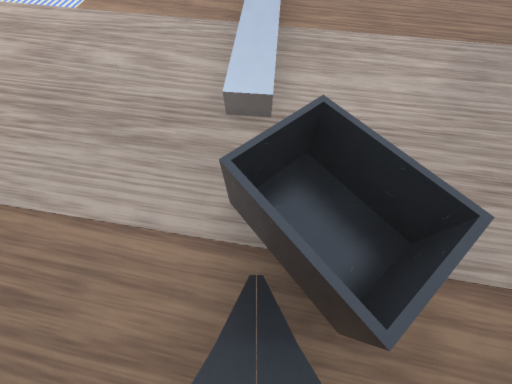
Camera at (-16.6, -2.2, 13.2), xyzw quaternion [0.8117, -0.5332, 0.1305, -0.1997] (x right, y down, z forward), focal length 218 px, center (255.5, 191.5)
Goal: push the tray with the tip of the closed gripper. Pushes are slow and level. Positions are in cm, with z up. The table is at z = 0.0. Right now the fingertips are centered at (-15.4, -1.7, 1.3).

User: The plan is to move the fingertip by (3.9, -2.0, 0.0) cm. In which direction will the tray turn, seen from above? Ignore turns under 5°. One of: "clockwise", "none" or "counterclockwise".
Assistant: none

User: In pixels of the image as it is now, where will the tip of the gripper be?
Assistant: (315, 226)

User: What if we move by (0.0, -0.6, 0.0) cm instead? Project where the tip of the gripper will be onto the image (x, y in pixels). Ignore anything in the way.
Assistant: (267, 282)

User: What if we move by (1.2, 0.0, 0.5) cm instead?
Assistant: (265, 254)

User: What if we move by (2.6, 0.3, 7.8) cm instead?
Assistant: (285, 131)
